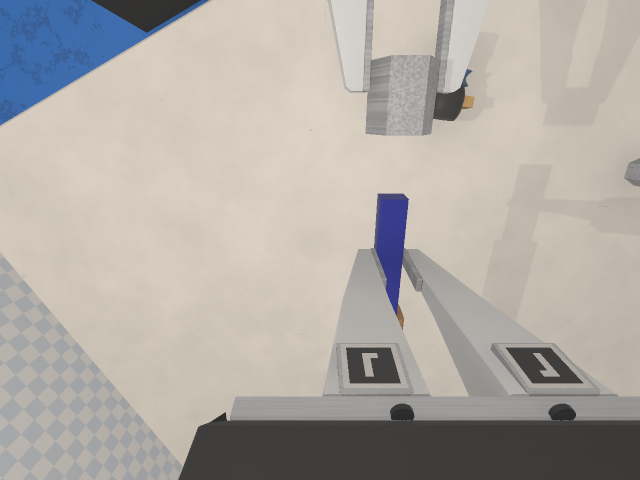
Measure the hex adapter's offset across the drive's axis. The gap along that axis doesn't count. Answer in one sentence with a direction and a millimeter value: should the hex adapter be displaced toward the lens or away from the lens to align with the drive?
It should be displaced 17.5 mm away from the lens.

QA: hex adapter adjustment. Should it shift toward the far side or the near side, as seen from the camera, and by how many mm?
Far side, 17.5 mm

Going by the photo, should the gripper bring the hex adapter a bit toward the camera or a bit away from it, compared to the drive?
A bit away from the camera, 17.5 mm.
